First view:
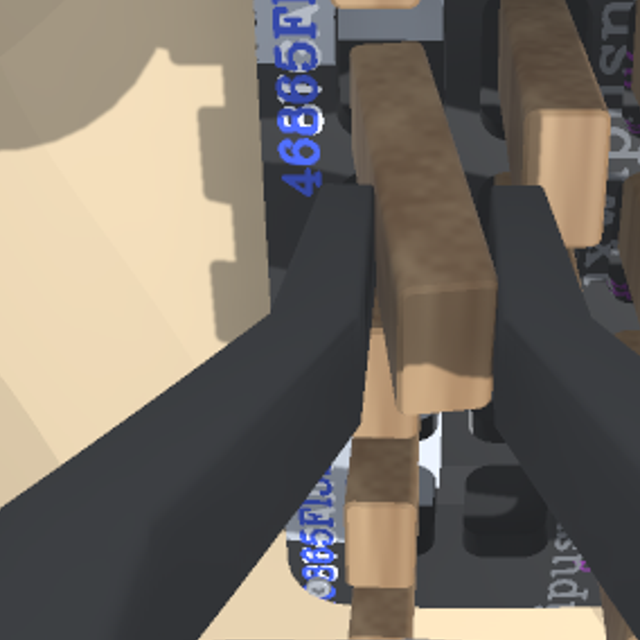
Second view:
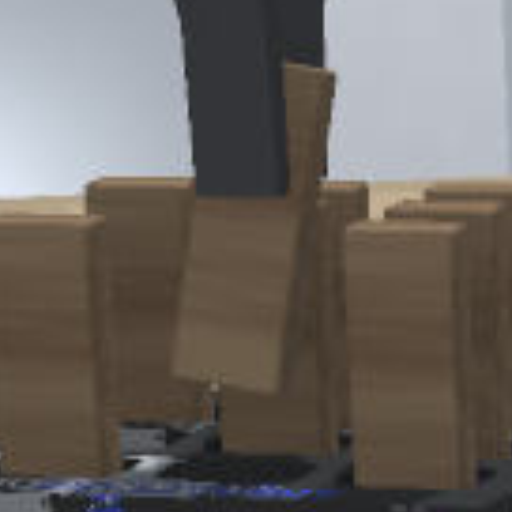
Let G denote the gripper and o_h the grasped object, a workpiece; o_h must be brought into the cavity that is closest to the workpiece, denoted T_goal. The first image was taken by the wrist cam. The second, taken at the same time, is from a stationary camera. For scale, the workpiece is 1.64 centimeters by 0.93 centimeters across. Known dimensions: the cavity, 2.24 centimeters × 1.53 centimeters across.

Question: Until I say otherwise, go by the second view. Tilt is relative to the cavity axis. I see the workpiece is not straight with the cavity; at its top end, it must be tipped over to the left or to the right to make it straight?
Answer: It must be tipped to the left.

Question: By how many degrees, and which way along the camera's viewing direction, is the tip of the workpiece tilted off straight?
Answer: 6° toward the camera

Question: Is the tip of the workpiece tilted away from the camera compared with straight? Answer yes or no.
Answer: no

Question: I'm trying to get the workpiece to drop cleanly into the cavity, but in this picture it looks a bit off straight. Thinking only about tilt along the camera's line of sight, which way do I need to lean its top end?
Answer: Toward the camera
